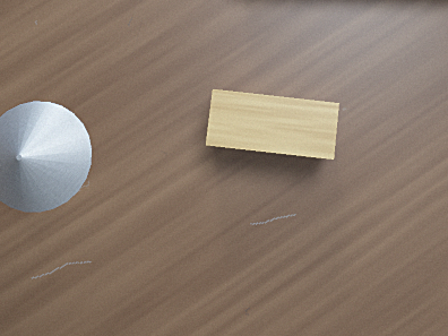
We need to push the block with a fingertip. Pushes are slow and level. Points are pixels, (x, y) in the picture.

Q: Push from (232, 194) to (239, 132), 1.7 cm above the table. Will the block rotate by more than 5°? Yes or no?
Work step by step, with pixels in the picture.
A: In the picture, it goes mostly up.
The center of mass is at (272, 125).
The push's line passes left of the center of mass.
Pushing up, left of the center of mass, turns it clockwise.
Answer: Yes
